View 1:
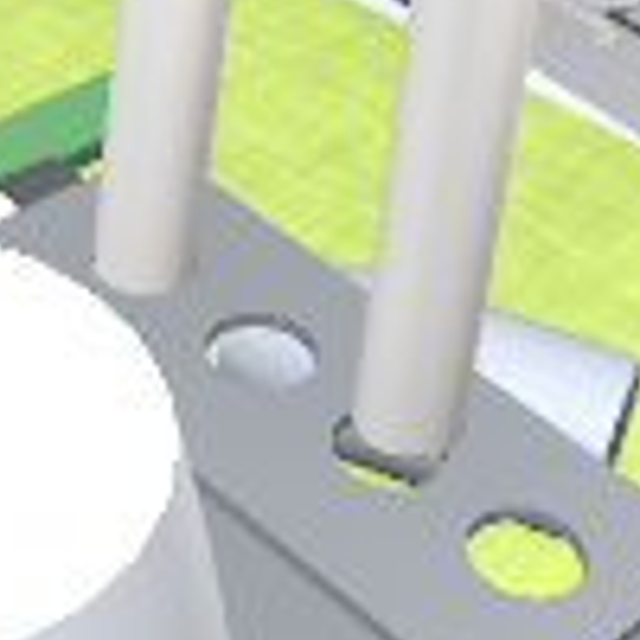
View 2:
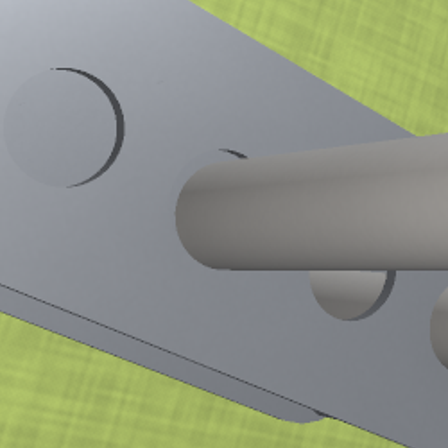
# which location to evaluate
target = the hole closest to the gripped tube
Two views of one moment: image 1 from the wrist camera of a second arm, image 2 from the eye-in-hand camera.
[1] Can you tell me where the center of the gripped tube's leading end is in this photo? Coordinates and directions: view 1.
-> (407, 424)

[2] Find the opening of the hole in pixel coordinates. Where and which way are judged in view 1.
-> (389, 446)

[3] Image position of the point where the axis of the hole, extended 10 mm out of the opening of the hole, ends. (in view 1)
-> (401, 385)

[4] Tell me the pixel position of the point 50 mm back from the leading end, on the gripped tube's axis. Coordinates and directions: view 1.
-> (459, 97)

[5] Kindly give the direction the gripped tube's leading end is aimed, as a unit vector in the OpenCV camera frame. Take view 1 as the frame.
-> [-0.10, 0.82, 0.56]

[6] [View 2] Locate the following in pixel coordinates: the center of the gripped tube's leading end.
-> (222, 215)

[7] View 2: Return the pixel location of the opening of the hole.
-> (221, 204)

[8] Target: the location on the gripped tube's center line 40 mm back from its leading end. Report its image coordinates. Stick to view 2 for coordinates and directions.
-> (408, 203)

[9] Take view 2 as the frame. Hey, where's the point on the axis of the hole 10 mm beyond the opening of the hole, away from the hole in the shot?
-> (259, 204)

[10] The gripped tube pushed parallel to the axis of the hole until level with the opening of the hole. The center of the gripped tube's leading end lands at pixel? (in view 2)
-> (211, 215)

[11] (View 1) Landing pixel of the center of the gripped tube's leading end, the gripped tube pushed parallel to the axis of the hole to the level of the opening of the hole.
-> (403, 442)

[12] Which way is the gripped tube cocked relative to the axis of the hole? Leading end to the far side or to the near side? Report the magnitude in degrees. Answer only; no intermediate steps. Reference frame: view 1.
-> Far side, 2.2°

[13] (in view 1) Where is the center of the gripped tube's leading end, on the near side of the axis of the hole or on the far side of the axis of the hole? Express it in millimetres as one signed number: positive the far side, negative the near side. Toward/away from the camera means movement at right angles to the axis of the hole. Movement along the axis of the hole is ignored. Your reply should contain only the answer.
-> 1

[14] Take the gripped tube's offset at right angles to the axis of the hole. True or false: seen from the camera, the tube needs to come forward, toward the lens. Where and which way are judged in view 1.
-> True

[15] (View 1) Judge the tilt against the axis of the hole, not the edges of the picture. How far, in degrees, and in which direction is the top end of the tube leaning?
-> 1.6° to the left

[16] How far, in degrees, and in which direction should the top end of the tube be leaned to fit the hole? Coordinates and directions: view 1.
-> 1.6° to the right

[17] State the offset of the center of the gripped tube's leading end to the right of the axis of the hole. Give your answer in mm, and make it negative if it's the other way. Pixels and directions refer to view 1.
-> 2

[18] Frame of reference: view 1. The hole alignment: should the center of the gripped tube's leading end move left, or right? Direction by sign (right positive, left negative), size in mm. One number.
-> -2

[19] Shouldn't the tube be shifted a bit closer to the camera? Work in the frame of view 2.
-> No

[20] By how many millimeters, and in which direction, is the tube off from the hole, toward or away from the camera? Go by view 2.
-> 1 mm toward the camera
